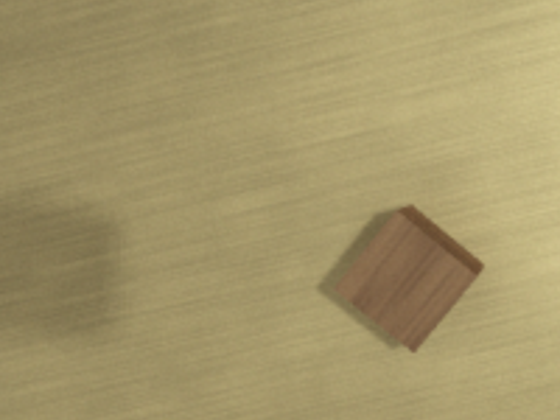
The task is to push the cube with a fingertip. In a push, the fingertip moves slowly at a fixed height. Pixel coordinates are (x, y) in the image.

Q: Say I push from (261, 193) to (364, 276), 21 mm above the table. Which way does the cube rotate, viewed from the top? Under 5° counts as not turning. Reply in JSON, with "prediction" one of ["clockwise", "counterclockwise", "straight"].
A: {"prediction": "counterclockwise"}
